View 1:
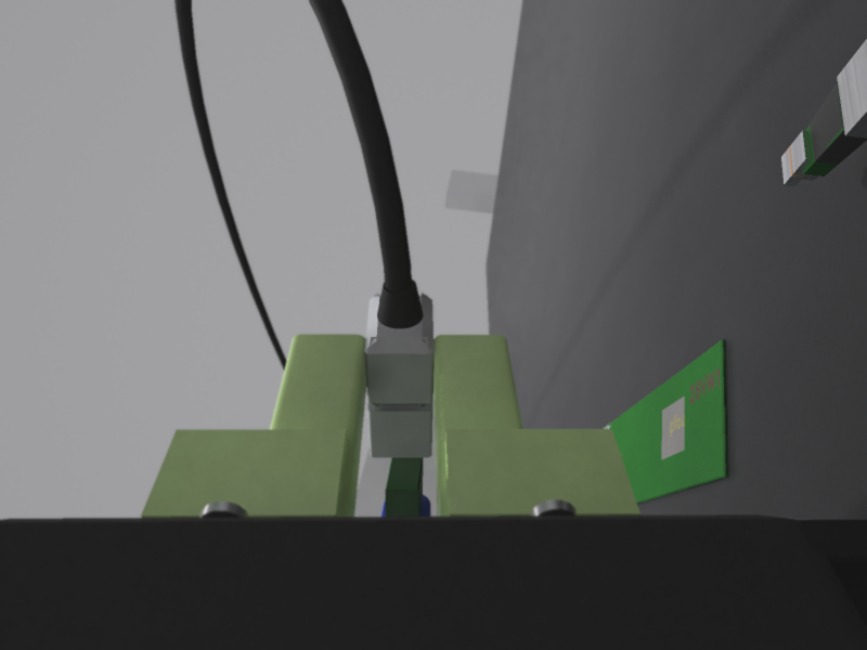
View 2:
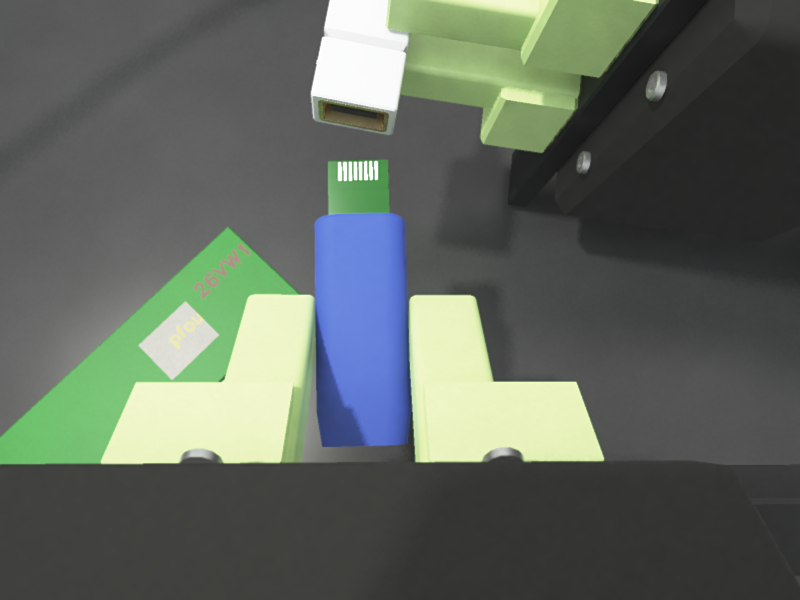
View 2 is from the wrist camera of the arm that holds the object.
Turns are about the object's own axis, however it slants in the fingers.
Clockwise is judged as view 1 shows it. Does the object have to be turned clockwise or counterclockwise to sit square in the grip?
Counterclockwise

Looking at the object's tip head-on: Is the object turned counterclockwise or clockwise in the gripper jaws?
Clockwise
